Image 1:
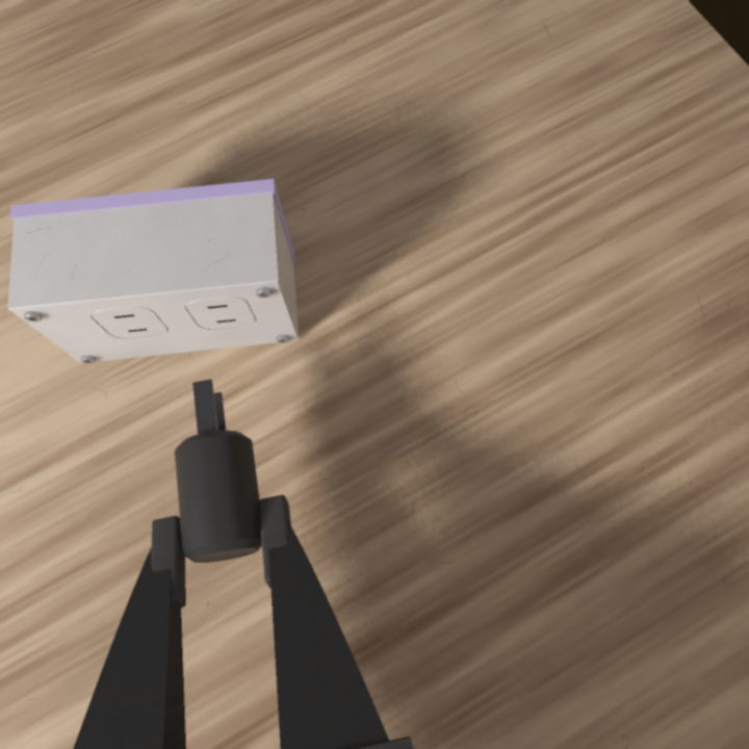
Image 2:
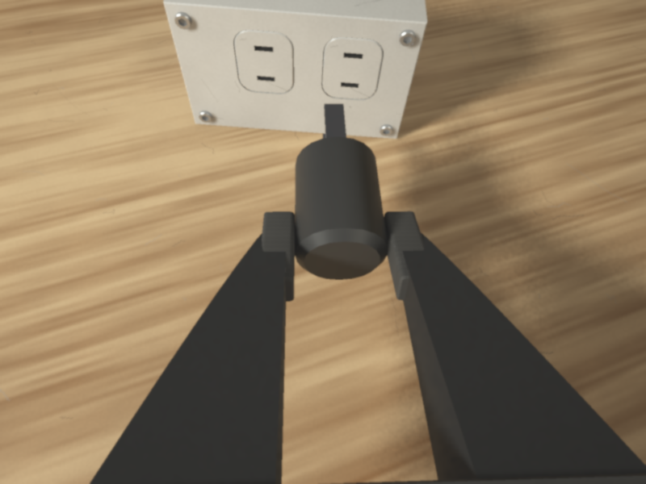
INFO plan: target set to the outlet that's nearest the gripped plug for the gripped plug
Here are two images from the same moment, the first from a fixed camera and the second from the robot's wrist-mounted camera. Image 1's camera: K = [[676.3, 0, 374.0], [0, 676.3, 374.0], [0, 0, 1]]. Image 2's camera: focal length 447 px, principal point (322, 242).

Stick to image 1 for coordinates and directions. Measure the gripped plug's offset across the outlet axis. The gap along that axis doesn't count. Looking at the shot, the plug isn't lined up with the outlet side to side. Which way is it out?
Left

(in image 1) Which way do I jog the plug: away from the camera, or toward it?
toward

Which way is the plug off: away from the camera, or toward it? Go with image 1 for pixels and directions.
away

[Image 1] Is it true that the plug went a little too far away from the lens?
Yes

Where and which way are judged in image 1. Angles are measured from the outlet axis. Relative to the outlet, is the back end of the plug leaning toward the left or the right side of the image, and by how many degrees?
Toward the right side, 4 degrees

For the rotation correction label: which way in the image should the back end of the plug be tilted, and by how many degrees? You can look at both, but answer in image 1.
Left, 4°

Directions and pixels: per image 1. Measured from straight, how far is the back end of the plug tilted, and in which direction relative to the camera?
4°, toward the camera
